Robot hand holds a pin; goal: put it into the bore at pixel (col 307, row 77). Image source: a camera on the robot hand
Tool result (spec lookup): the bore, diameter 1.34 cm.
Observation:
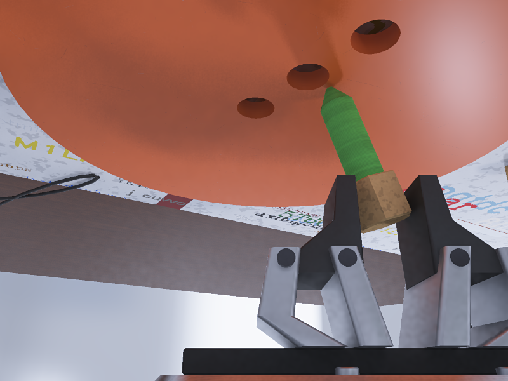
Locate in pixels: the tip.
(329, 88)

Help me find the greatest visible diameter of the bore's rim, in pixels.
43 px

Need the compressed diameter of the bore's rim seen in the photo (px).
26 px

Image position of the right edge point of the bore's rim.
(329, 75)

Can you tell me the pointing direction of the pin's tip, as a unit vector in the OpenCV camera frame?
[-0.30, -0.91, 0.29]

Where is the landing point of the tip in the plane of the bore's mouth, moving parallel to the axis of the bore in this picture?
(329, 87)

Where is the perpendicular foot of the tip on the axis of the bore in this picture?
(307, 78)

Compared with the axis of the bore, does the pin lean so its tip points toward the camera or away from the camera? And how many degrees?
toward, 8°

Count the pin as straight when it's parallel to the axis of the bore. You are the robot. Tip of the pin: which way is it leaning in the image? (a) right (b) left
b

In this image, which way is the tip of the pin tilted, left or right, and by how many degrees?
Left, 17 degrees

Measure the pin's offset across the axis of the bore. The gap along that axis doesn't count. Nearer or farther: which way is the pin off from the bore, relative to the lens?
Farther
